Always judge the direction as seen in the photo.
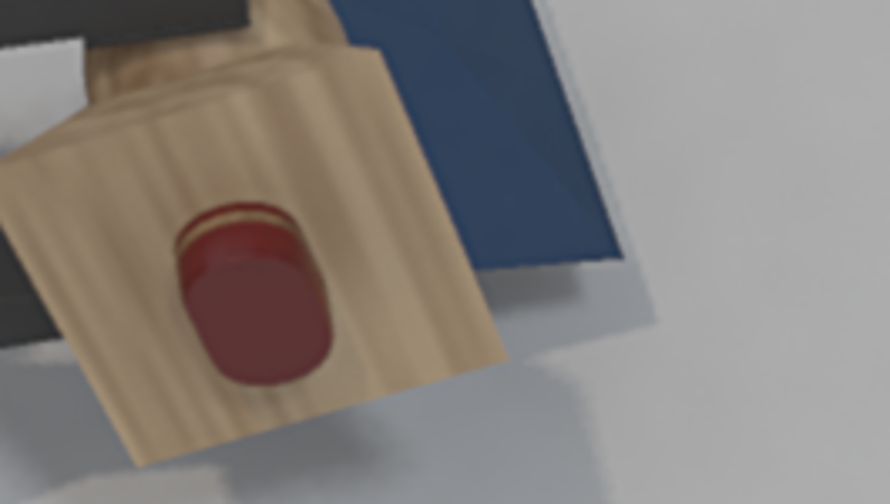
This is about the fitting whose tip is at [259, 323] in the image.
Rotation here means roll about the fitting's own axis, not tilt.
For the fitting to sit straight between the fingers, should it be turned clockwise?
Yes

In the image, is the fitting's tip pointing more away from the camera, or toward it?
Toward

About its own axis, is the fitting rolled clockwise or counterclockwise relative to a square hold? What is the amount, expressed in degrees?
9 degrees counterclockwise
